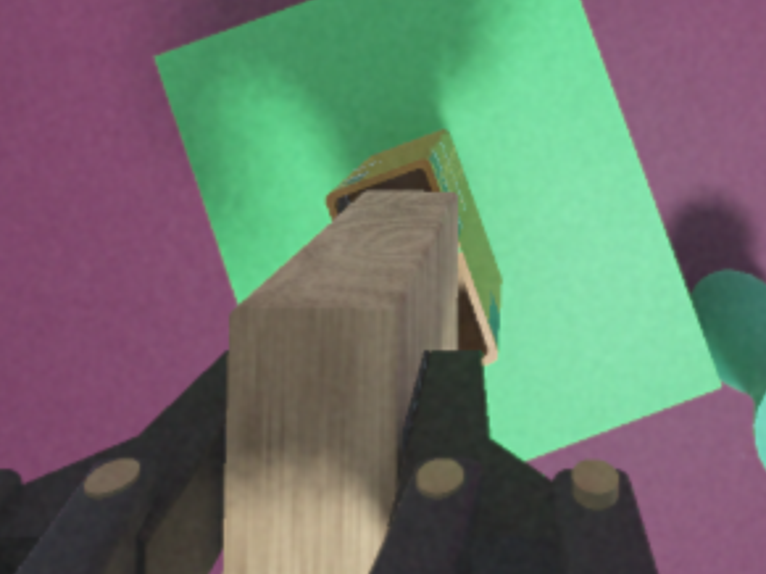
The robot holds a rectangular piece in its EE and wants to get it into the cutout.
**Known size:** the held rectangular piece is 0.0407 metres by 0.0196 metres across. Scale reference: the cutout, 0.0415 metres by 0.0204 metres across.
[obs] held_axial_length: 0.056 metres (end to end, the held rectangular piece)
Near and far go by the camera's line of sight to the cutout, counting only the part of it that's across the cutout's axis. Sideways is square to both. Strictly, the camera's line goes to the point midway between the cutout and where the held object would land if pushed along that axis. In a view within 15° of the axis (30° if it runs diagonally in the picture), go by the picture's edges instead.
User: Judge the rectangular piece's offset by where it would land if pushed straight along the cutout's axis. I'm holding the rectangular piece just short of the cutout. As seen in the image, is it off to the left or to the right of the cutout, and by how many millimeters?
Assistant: To the right, 0.9 mm
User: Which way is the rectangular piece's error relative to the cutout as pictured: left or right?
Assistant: Right
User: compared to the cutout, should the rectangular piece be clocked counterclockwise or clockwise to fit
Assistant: counterclockwise
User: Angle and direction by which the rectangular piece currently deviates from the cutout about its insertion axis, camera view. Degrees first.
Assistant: 20° clockwise
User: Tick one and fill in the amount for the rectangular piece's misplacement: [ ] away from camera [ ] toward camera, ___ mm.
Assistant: Away from camera, 1.2 mm
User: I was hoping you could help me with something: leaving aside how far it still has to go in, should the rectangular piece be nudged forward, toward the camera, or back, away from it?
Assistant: forward
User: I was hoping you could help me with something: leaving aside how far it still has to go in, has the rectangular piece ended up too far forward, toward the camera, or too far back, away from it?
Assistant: back
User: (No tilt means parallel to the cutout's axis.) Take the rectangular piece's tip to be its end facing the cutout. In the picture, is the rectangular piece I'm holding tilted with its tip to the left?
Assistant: No
